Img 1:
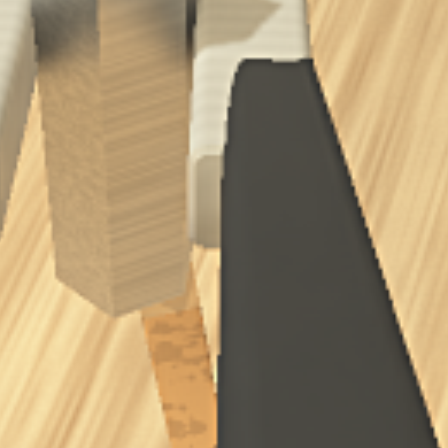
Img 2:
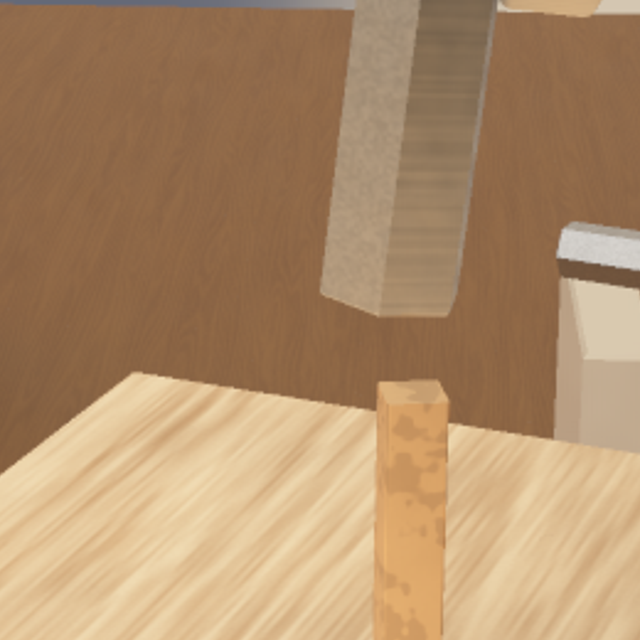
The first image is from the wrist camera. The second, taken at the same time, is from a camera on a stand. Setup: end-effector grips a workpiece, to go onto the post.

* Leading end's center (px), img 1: (126, 256)
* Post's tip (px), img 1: (166, 287)
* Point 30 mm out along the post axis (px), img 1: (131, 117)
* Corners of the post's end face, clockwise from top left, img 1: (132, 268), (191, 256), (200, 306), (141, 319)
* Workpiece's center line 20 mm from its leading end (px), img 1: (122, 135)
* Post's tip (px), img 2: (412, 392)
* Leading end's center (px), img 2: (388, 294)
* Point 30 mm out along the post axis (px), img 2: (419, 107)
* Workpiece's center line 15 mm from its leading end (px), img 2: (407, 150)
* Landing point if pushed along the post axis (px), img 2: (386, 403)
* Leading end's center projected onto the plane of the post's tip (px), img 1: (140, 316)

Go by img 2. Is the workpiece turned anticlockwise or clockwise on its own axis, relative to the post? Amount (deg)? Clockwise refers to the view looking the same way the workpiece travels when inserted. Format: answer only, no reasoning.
Anticlockwise, 12°

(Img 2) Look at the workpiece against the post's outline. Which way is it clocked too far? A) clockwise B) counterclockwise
B

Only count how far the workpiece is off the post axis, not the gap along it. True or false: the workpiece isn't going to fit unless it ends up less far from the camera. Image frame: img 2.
False

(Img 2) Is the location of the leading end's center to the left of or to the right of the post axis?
Left

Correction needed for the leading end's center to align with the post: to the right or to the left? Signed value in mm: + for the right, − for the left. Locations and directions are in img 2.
2.6

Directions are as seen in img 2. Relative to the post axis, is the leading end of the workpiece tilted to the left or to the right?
Left

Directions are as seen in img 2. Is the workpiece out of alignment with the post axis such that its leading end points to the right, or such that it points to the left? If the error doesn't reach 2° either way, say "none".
Left
